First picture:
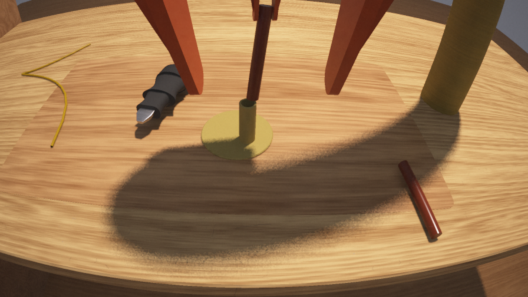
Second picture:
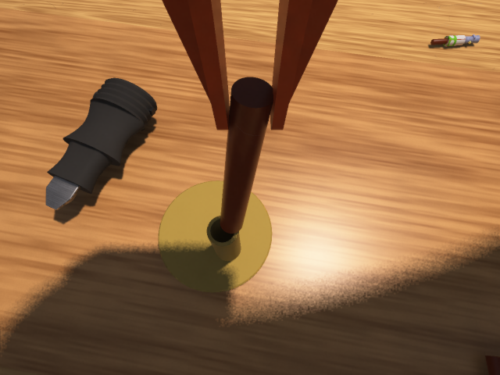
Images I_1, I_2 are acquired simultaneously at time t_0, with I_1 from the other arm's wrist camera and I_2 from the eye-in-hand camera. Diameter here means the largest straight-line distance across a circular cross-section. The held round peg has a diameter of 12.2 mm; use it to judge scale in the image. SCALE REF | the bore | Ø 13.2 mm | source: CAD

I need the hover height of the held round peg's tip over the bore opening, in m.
0.003 m
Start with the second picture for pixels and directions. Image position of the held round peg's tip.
(231, 222)
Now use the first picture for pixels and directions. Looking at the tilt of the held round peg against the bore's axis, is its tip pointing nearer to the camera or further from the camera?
Nearer
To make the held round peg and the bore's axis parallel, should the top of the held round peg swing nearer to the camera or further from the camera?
Nearer
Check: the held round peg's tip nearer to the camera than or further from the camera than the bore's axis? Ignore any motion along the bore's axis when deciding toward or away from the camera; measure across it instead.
Further
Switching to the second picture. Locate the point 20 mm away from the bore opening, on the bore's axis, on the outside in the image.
(219, 219)
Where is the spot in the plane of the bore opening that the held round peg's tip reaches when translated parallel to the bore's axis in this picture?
(231, 224)
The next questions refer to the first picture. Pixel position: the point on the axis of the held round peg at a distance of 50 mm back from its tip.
(259, 49)
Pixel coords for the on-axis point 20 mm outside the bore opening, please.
(248, 85)
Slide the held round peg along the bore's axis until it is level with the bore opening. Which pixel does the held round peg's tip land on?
(252, 100)
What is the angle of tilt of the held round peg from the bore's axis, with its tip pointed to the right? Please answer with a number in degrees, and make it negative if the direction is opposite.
-5
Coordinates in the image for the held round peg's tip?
(252, 98)
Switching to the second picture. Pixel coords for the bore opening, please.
(222, 230)
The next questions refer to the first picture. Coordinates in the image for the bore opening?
(247, 103)
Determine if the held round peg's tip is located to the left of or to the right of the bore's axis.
Right
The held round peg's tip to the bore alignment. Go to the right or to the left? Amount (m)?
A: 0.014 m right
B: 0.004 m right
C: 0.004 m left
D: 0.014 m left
C
